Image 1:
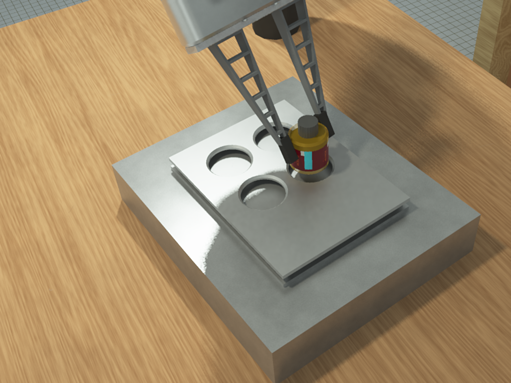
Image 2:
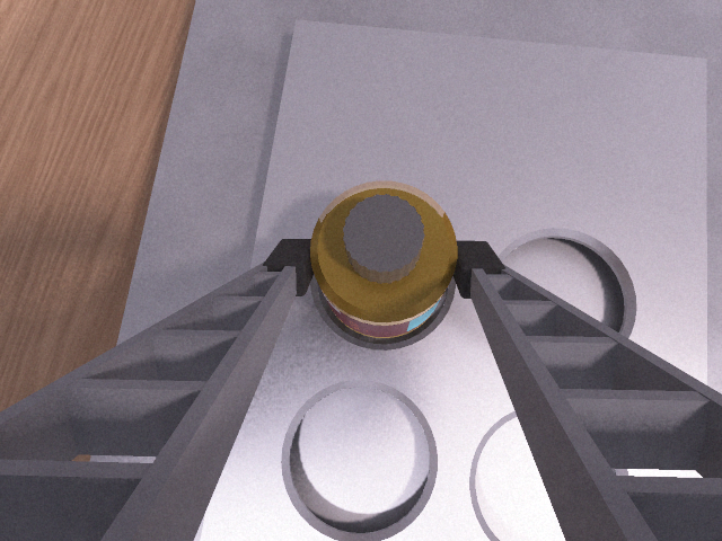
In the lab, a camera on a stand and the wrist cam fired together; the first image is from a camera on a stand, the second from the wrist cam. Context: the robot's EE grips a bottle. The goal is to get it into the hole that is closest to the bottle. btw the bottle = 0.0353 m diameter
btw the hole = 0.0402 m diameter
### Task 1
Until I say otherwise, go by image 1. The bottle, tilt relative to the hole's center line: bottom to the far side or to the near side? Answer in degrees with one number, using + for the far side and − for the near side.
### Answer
0
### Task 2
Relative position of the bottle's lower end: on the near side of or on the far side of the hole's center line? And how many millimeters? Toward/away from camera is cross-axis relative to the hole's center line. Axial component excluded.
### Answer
far side, 1 mm
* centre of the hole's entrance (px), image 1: (310, 165)
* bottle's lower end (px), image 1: (309, 162)
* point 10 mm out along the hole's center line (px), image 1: (310, 157)
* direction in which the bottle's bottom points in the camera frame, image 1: [0.08, 0.71, 0.70]
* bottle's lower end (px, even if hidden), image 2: (383, 279)
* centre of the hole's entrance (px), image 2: (382, 277)
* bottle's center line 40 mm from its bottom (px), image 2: (383, 242)
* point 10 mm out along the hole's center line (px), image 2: (382, 269)
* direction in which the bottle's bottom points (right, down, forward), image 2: [0.03, 0.23, 0.97]
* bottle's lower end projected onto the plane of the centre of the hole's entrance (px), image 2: (383, 281)
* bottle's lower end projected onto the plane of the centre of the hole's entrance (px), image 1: (309, 164)
